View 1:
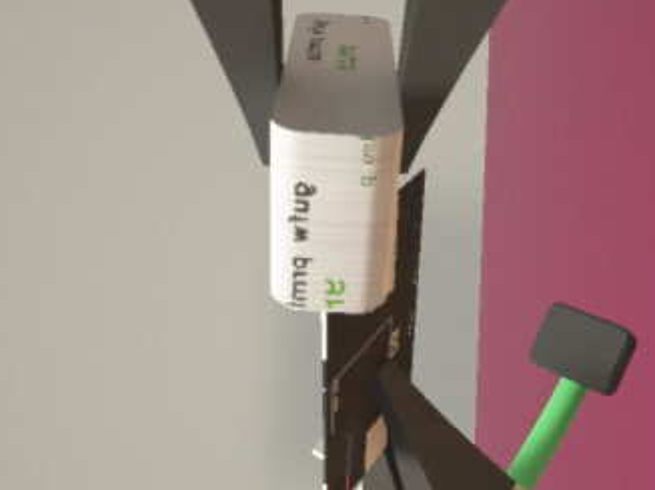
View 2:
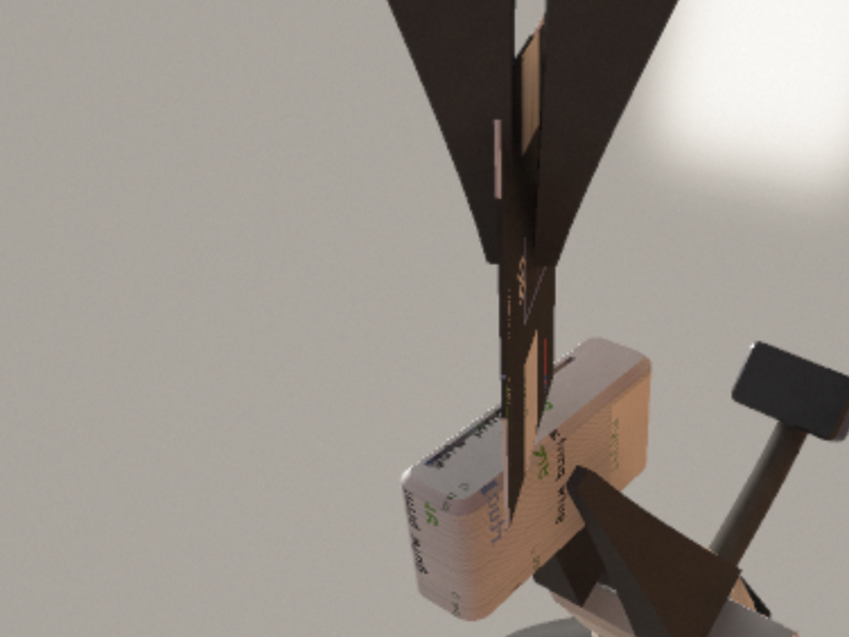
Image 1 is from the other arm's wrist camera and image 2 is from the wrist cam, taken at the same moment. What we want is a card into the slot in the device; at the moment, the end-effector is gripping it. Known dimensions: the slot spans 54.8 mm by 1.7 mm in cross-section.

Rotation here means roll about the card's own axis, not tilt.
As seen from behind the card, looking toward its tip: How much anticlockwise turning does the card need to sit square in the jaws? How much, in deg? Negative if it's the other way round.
+10

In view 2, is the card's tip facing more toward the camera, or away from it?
Away

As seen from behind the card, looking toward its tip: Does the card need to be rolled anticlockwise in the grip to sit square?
Yes

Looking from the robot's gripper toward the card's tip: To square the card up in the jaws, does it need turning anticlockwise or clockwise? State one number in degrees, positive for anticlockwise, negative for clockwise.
+10
